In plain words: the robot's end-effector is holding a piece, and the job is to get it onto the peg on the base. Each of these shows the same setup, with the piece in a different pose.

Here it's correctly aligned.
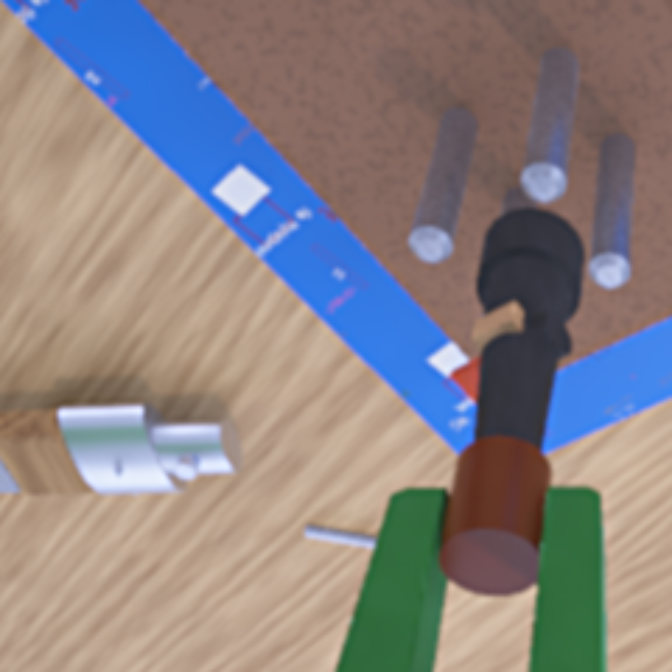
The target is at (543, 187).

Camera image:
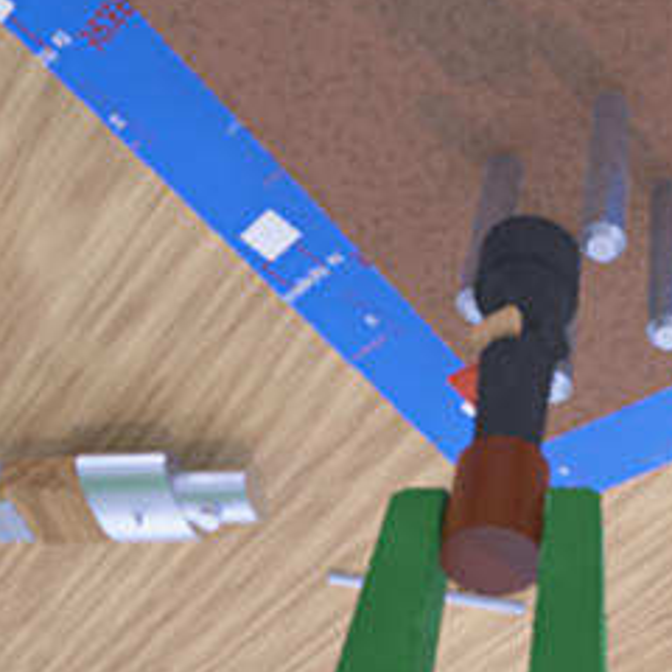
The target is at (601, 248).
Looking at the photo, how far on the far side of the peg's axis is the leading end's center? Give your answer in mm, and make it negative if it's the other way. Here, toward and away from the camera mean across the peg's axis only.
+3.3

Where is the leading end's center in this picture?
(530, 258)

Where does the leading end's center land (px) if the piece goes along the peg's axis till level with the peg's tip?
(530, 257)

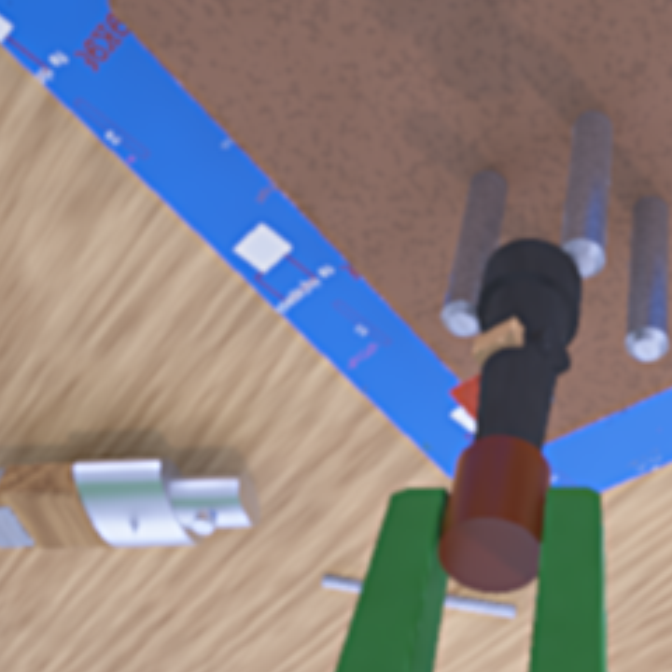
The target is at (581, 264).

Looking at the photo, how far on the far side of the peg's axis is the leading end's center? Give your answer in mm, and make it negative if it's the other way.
+2.0

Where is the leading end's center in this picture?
(533, 282)

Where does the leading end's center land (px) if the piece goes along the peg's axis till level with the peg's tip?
(535, 268)

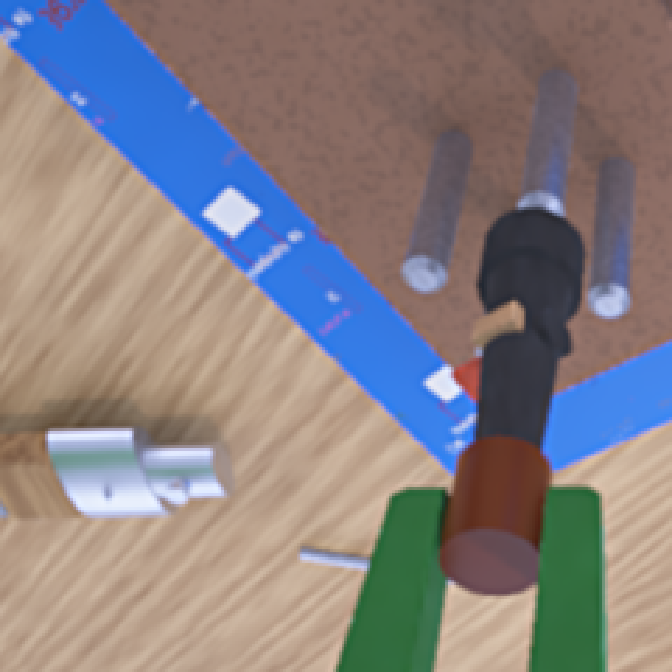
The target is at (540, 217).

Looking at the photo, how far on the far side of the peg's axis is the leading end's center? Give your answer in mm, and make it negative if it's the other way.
0.0

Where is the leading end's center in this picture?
(535, 250)

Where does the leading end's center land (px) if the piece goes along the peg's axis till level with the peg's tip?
(539, 217)

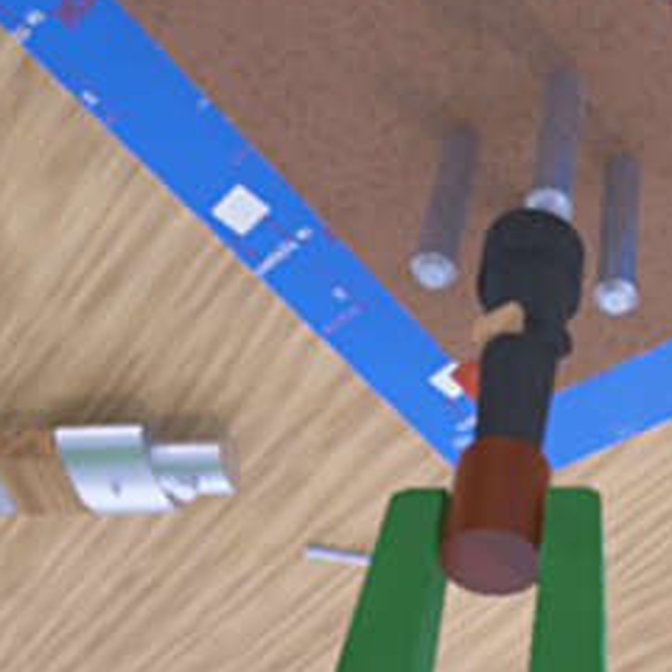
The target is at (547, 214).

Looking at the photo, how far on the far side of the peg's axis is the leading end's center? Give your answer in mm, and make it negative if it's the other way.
-0.6

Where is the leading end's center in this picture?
(534, 250)

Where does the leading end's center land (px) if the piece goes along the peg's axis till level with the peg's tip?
(540, 209)
